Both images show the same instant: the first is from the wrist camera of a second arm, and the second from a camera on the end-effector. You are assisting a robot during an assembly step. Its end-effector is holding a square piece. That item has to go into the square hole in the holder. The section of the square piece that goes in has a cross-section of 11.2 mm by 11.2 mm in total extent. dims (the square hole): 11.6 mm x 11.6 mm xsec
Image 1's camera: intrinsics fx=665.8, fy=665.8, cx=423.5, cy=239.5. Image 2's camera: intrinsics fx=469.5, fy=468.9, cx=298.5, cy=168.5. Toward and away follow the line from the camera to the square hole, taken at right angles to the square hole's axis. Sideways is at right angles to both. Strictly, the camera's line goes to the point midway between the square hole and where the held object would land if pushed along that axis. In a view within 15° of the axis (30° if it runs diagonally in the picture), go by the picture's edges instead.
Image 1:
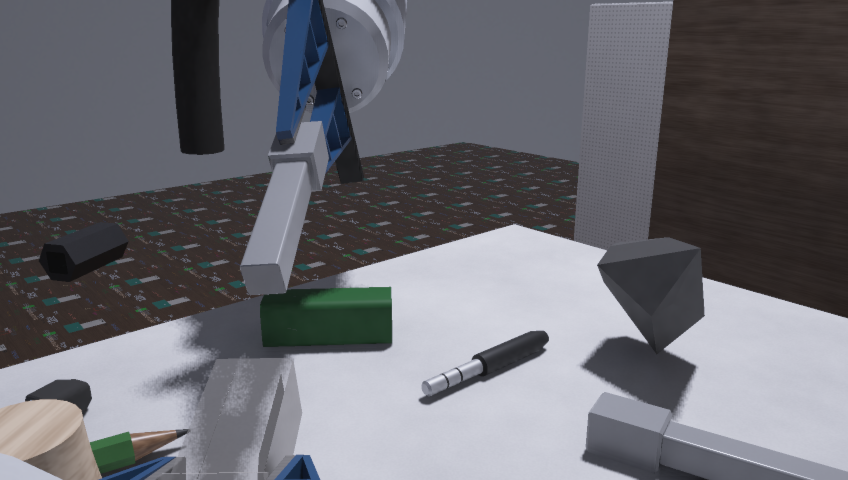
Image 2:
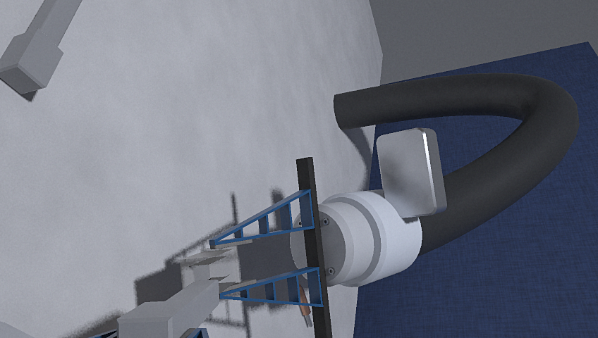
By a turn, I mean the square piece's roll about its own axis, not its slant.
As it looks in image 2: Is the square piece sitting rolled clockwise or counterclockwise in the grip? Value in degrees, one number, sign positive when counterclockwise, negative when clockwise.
+4
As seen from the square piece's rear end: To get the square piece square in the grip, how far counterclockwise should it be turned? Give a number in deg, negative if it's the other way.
-4
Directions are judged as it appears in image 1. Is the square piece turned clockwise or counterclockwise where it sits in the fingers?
clockwise
